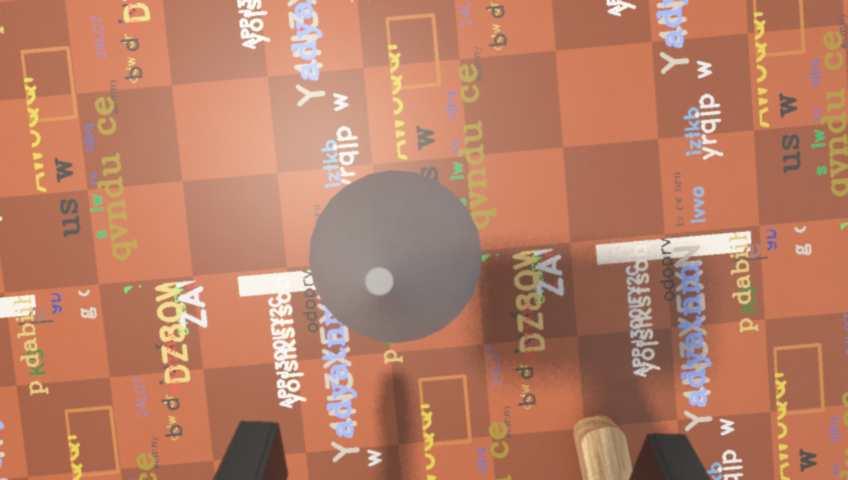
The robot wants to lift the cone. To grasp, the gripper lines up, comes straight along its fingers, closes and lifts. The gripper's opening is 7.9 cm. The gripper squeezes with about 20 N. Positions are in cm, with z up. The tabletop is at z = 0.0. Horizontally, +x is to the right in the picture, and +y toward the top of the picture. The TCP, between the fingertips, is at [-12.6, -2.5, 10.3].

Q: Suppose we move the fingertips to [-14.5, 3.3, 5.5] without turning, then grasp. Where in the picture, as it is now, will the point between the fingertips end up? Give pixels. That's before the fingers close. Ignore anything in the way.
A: [389, 199]

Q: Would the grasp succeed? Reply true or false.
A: false

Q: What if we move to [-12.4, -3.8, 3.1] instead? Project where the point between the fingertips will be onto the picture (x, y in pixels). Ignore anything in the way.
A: [452, 399]

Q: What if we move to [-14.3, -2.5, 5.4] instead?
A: [394, 384]

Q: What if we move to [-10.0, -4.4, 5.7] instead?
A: [533, 444]

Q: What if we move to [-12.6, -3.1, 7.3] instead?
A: [453, 424]

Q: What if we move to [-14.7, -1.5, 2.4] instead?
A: [389, 330]

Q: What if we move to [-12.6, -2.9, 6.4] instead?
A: [451, 408]
